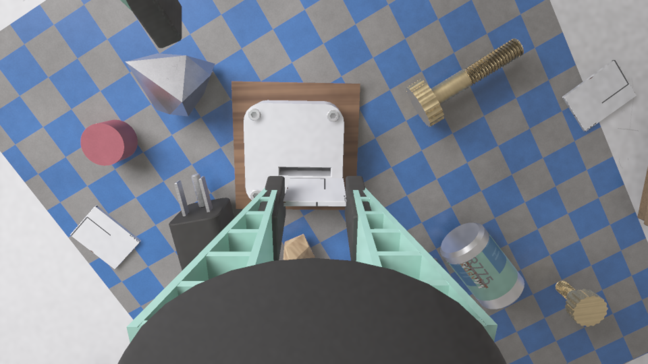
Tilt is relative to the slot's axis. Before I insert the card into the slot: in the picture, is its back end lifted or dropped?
Dropped

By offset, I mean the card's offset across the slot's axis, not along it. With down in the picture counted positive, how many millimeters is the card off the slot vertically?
-2 mm

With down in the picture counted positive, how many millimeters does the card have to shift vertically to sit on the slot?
2 mm

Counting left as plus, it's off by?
-6 mm
